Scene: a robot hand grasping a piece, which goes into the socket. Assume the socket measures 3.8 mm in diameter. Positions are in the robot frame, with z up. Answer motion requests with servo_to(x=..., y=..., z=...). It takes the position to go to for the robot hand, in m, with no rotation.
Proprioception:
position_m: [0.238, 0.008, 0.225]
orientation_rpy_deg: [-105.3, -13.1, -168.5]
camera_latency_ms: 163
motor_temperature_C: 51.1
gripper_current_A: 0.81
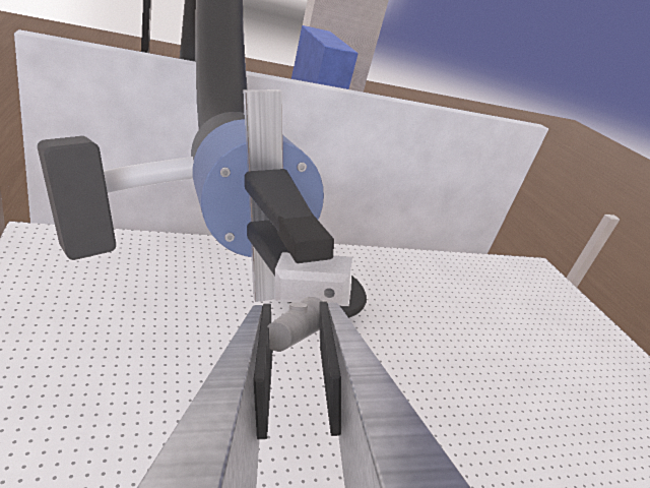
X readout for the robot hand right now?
0.238

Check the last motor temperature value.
51.1 C

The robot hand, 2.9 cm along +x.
servo_to(x=0.267, y=0.008, z=0.225)
